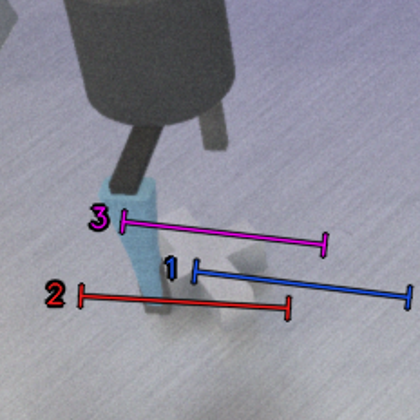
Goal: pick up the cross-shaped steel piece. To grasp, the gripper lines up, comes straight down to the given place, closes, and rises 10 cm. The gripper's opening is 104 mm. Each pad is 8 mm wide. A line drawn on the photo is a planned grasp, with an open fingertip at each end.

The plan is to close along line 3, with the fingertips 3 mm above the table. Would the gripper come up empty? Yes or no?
Yes
